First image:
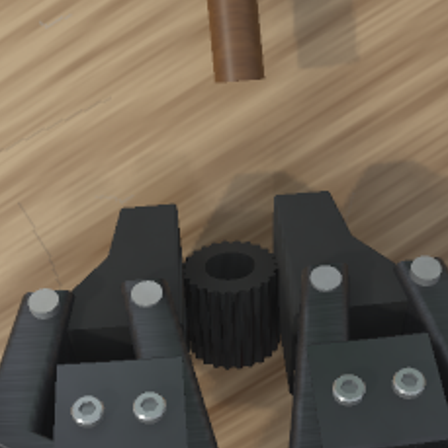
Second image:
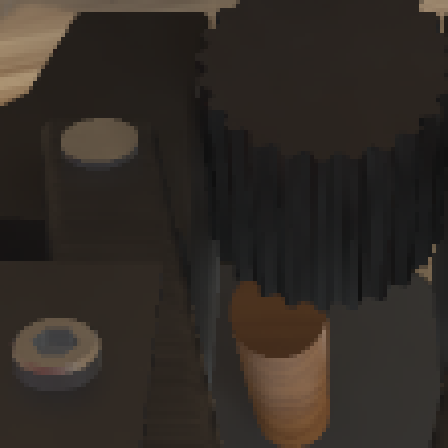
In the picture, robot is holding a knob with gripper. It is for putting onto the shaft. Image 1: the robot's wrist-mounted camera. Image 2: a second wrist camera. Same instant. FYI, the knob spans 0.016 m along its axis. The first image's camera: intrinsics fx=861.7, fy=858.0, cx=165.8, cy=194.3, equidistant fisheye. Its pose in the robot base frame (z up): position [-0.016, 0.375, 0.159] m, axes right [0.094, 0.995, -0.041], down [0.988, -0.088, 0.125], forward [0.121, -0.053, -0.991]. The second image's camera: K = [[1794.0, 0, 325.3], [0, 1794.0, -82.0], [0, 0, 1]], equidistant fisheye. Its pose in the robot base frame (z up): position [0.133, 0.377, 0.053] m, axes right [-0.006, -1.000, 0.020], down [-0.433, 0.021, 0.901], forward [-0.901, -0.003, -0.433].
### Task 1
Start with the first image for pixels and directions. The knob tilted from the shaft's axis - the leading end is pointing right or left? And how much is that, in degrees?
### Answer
1° right
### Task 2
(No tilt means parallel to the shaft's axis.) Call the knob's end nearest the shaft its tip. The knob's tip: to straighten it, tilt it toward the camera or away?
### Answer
Away, by 21°.
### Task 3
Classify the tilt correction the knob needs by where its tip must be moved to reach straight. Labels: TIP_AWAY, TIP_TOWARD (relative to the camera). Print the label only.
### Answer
TIP_AWAY
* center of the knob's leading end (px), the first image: [229, 265]
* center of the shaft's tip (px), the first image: [239, 81]
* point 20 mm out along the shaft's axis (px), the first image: [250, 201]
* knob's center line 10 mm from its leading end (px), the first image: [232, 313]
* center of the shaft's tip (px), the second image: [278, 312]
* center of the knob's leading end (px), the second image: [325, 214]
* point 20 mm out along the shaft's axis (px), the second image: [269, 251]
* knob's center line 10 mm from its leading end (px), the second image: [325, 121]
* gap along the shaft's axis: 30.4 mm
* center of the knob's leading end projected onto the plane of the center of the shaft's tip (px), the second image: [328, 313]
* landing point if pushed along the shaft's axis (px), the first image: [213, 83]
